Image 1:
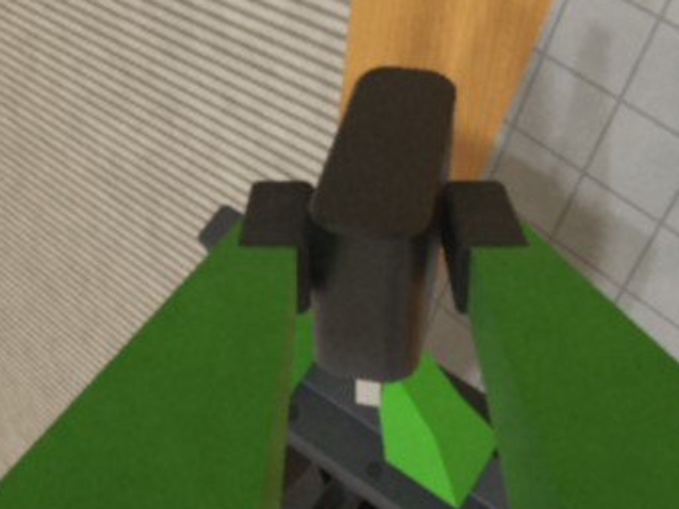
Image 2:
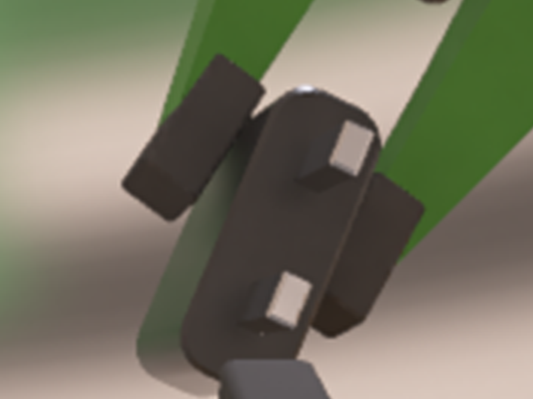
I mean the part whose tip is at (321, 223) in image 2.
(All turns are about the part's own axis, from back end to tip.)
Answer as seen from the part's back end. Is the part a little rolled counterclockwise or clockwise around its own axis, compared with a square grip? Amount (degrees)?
clockwise, 12 degrees
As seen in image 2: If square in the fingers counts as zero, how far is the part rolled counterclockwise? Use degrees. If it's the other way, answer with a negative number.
12
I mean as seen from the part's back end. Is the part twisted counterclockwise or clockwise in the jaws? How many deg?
clockwise, 12 degrees
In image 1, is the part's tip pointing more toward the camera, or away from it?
away
